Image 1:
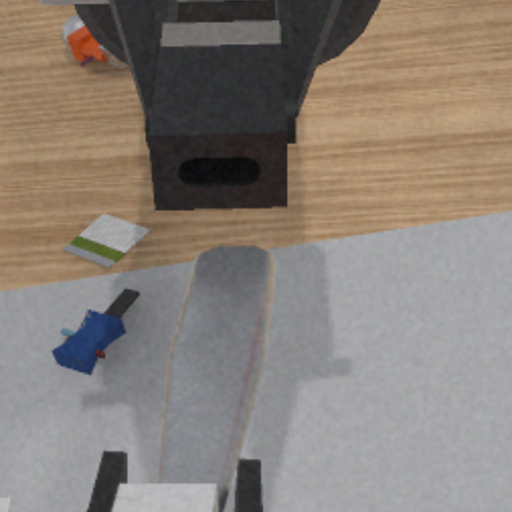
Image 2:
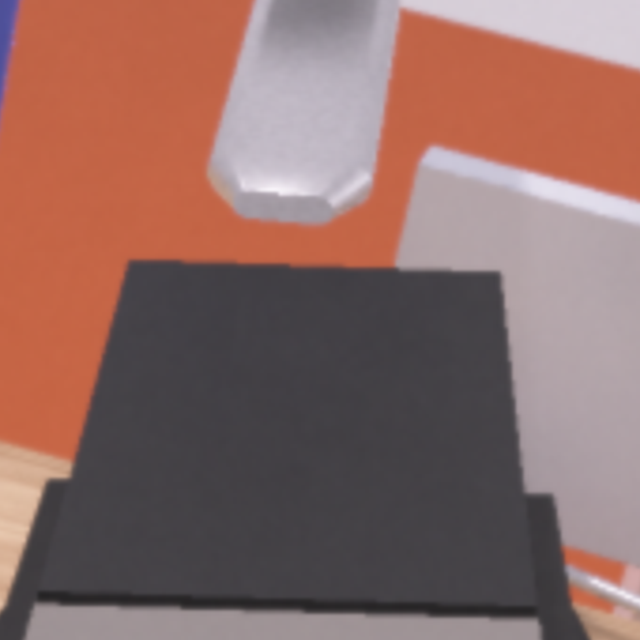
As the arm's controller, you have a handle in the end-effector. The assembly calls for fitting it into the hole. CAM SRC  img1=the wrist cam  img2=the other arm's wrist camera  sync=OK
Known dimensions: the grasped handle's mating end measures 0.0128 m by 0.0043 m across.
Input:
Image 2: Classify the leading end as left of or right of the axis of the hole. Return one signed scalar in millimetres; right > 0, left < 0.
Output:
-3.2

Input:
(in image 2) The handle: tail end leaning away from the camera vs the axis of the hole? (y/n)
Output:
no

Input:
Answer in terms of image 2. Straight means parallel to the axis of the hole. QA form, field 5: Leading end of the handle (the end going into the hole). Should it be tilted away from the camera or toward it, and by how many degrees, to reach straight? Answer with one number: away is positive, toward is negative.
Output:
-9.4°

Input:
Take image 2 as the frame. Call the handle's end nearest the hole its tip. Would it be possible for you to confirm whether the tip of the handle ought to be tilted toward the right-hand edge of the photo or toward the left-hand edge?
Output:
It ought to be tilted toward the right-hand edge.

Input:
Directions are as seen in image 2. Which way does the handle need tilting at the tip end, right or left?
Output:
Right

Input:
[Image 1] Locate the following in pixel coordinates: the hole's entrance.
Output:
(219, 172)

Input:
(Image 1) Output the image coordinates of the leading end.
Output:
(237, 253)

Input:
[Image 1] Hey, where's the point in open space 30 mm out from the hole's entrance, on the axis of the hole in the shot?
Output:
(216, 272)

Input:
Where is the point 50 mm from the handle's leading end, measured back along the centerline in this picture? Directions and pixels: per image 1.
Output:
(203, 438)

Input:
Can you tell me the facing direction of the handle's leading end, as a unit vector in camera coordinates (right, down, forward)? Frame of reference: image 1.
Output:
[0.06, -0.48, 0.88]

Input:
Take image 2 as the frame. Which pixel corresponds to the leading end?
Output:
(283, 207)

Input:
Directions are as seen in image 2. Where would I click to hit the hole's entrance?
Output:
(312, 369)

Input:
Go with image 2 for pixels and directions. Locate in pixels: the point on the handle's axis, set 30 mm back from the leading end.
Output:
(324, 20)

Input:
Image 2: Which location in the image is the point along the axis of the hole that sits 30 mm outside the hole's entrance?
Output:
(326, 183)

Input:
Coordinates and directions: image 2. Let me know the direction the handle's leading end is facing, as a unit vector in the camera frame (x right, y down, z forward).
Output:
[-0.07, 0.55, -0.83]

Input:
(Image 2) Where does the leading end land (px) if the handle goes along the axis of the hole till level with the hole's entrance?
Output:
(263, 367)

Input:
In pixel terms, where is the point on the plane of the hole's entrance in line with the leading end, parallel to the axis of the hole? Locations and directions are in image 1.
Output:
(237, 171)
